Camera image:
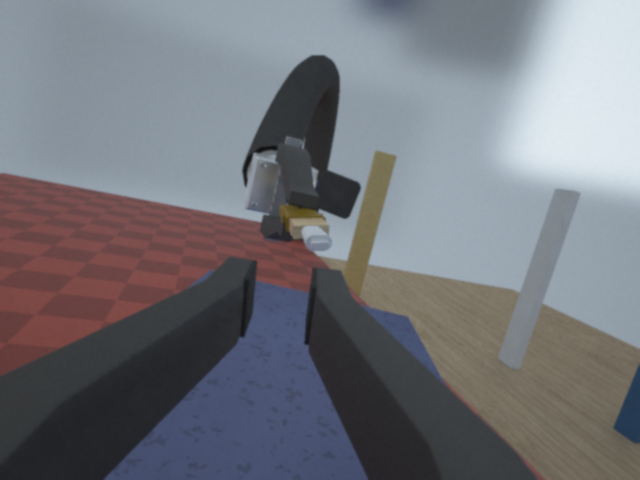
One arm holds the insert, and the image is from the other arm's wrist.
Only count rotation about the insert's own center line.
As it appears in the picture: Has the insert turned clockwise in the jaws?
No

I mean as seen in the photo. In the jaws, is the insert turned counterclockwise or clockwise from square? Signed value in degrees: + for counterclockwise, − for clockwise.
12
